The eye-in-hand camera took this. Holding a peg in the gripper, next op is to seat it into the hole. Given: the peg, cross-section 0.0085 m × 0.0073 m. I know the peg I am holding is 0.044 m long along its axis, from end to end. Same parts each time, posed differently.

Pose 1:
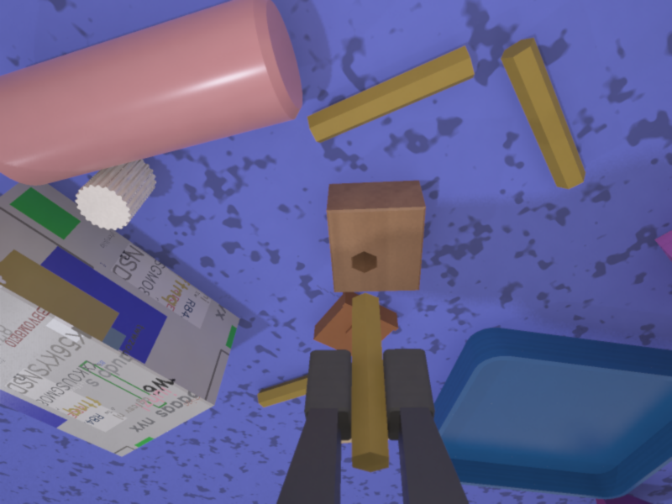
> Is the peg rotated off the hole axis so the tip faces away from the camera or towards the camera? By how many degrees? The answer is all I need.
0°
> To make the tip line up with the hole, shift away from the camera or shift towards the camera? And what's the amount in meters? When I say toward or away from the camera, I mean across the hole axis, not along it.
0.0000 m
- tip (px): (365, 303)

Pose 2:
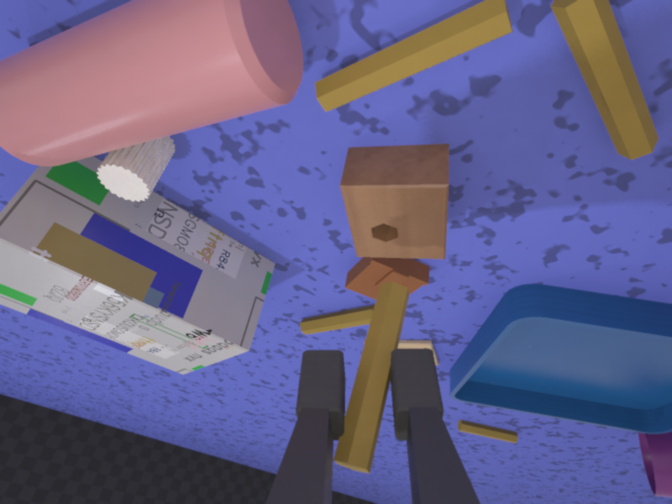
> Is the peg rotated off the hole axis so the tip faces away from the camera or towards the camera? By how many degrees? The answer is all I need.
towards, 1°
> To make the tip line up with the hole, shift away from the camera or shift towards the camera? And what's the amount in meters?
away, 0.0015 m
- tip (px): (394, 290)

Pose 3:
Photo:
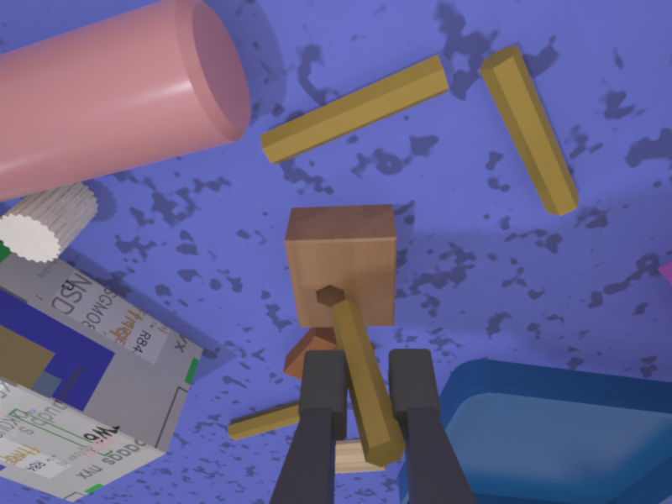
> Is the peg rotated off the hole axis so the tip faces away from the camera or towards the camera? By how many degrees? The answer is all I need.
away, 7°
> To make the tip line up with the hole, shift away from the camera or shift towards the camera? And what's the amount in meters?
towards, 0.0043 m
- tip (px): (344, 311)

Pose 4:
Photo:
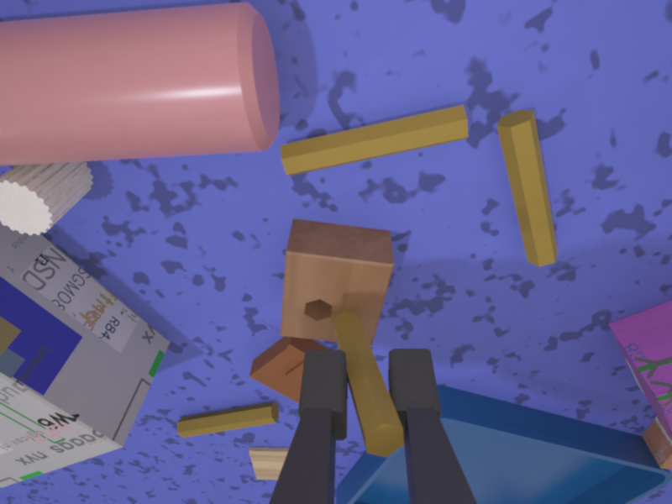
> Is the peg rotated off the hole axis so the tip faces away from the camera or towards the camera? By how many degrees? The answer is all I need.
away, 17°
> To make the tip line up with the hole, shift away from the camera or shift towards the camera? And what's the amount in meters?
towards, 0.0028 m
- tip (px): (345, 322)

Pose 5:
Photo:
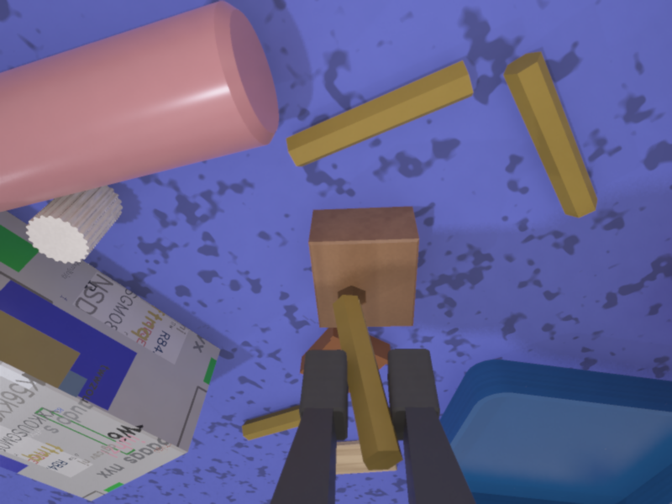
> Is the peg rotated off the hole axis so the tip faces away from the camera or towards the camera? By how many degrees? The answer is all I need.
away, 1°
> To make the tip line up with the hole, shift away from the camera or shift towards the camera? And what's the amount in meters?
towards, 0.0008 m
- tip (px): (347, 304)

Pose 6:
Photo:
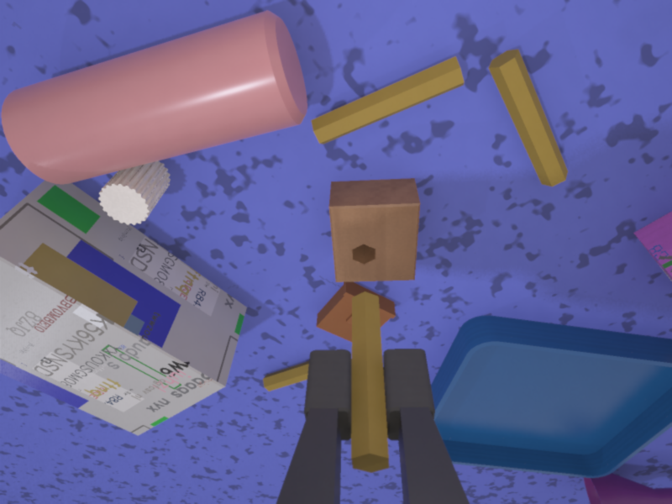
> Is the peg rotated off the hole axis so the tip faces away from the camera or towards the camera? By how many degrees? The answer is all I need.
0°
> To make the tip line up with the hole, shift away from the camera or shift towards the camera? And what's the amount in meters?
away, 0.0057 m
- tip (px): (365, 302)

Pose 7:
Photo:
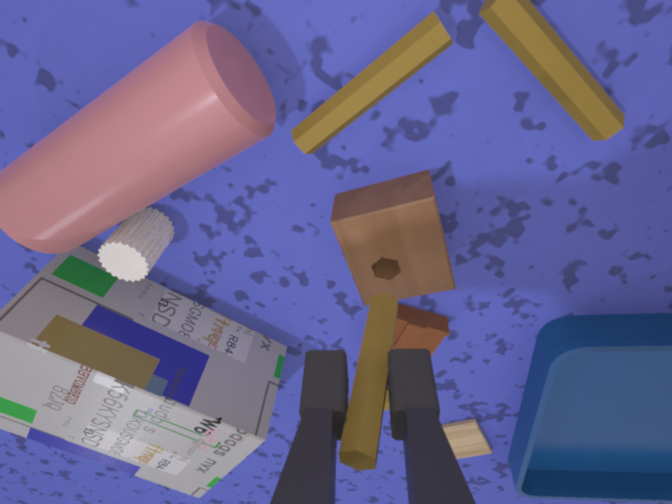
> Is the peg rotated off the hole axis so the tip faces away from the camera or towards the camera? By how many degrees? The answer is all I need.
towards, 1°
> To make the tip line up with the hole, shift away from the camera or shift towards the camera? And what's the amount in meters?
towards, 0.0047 m
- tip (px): (384, 303)

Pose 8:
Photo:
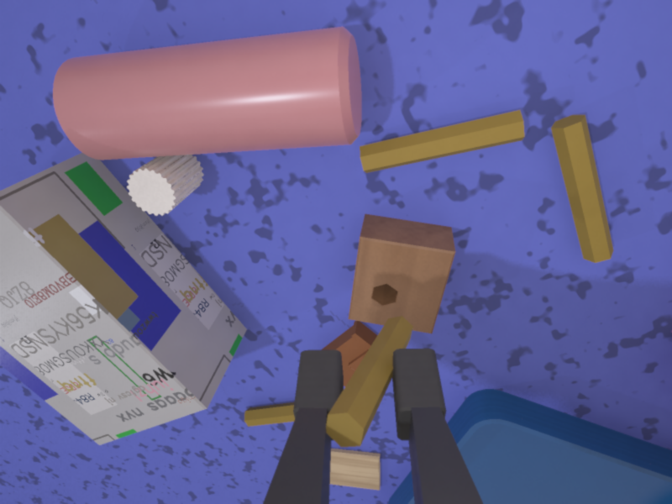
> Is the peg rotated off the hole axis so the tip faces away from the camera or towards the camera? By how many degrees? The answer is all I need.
away, 13°
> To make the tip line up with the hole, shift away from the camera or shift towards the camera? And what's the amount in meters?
away, 0.0007 m
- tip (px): (399, 328)
